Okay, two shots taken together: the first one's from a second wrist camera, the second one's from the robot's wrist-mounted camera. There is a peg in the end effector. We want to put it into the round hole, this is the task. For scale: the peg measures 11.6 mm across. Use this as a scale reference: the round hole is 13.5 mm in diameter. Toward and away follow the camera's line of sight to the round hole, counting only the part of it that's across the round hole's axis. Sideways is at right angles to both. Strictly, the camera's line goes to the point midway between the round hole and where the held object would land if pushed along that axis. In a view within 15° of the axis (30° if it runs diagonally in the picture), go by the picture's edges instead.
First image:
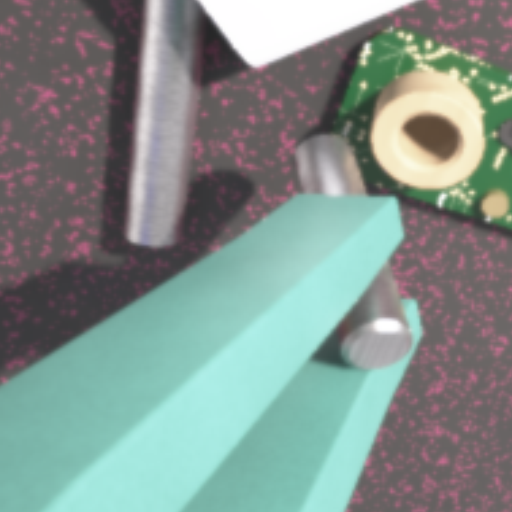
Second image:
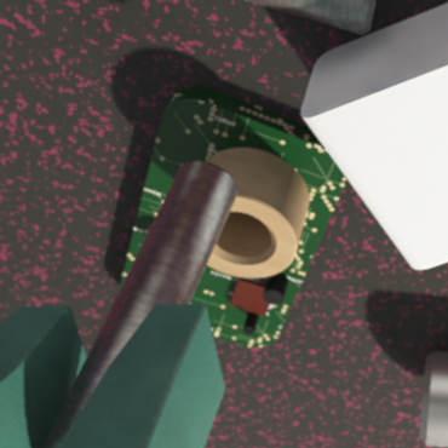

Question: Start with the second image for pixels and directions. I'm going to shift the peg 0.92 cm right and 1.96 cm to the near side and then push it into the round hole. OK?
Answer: No. That move goes the wrong way. Tilt the peg's tail end 3° right and 15° to the near side, pivoting on its tip. Move the peg 0.92 cm right and 1.96 cm to the far side. Then guide it straight in.
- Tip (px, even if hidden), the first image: (323, 154)
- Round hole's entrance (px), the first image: (428, 142)
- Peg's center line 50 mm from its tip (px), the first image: (363, 294)
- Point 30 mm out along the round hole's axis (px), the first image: (426, 196)
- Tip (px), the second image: (211, 177)
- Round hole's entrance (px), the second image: (239, 238)
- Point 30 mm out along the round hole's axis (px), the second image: (206, 337)
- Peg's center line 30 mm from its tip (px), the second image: (153, 300)
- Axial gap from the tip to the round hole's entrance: 0.62 cm
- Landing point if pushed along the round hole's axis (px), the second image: (218, 158)
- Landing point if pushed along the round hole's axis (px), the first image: (327, 144)
